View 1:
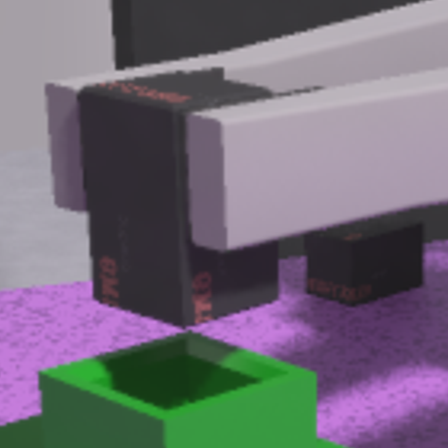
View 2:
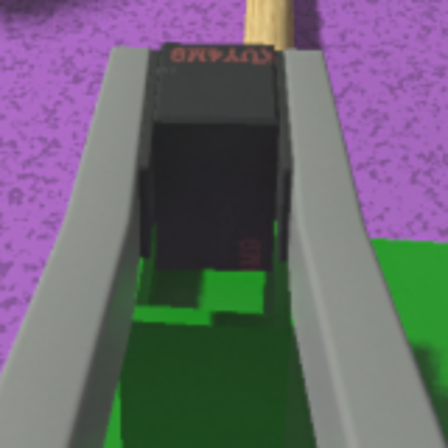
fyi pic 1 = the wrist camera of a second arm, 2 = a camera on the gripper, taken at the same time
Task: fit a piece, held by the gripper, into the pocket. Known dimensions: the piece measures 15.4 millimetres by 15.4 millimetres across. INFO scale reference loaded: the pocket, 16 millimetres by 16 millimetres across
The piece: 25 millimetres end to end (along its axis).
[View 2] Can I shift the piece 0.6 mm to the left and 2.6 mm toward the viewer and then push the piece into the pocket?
Not yet. That move goes the wrong way. Twist the piece 3.0 degrees clockwise, as seen from its rear end. Shift the piece 0.6 mm to the left and 2.6 mm away from the viewer. Then push it straight in.

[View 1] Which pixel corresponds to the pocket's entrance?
[177, 372]

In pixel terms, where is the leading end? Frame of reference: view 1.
[187, 303]

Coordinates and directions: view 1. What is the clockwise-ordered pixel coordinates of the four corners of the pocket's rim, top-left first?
[81, 371], [186, 342], [273, 372], [168, 404]

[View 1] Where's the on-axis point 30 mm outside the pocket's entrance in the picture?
[164, 120]

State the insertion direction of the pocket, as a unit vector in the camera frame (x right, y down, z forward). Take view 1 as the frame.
[-0.04, 0.91, 0.42]

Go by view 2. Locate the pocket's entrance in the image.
[209, 253]

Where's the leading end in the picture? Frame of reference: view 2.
[214, 227]

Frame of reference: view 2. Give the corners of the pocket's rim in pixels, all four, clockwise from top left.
[160, 207], [266, 213], [264, 305], [147, 298]

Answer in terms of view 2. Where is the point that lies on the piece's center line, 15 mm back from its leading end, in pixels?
[216, 141]

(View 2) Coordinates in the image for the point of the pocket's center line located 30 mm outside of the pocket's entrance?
[212, 85]

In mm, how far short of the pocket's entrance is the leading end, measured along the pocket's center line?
7.8 mm

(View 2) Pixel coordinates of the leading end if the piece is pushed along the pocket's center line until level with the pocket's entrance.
[214, 268]

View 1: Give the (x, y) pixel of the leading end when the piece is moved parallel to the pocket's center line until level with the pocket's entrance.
[190, 365]
